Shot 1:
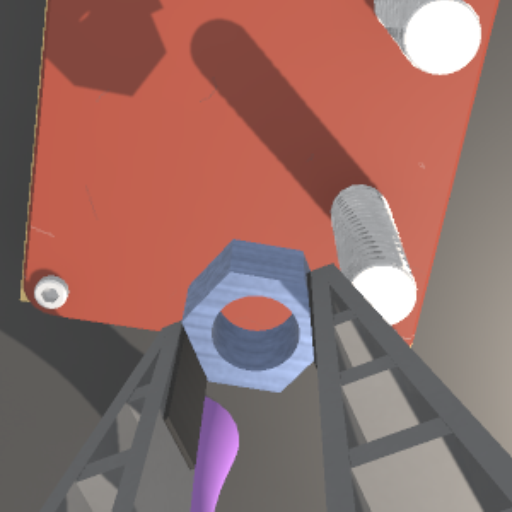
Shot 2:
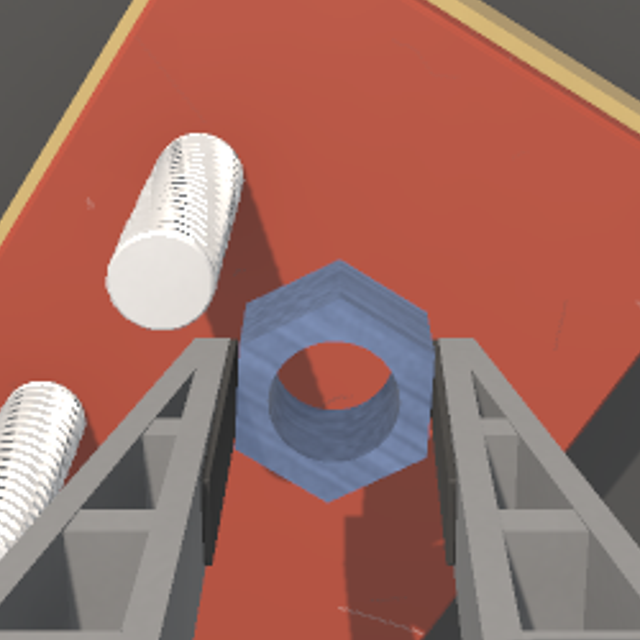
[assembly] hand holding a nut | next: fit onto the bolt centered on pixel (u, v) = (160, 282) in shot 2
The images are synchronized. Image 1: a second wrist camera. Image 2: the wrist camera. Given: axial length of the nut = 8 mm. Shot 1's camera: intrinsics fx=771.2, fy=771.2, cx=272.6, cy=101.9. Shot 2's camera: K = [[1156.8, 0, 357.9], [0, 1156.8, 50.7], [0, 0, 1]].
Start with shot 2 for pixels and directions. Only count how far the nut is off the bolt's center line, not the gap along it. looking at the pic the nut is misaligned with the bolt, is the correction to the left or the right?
to the left
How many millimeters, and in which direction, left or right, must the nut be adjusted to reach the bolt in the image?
16.3 mm, left
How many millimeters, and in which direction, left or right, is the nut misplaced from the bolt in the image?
16.3 mm, right
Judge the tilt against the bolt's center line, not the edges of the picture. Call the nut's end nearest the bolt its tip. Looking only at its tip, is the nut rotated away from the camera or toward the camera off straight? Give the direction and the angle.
Away from the camera, 2°
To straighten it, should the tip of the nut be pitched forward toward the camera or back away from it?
The tip should be pitched forward toward the camera.
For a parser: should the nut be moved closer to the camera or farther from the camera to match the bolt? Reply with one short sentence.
It should be moved closer to the camera.
